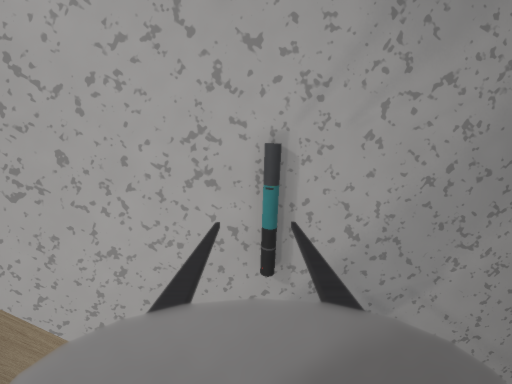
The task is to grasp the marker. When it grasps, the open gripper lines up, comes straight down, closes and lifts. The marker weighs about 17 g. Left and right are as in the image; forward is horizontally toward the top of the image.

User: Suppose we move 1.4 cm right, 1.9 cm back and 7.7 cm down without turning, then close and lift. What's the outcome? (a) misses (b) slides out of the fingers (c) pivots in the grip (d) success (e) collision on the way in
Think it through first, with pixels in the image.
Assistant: Open fingertips: (245, 212) and (291, 212)
Their height above the table: 0.7 cm
Way in: clear.
The fingers overlap it by 0.9 cm from their tips.
Width at the pads: 1.5 cm
Once gripped, the pads press on it head-on.
Weight: about 17 g
Center of mass: (270, 212), 0.0 cm horizontally from the middle of where it's gripped
The pads can hold that.
Answer: d

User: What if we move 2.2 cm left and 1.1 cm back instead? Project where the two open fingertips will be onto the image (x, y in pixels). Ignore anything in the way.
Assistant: (187, 240) and (257, 239)

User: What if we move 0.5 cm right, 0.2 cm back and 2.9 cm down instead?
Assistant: (232, 212) and (291, 212)
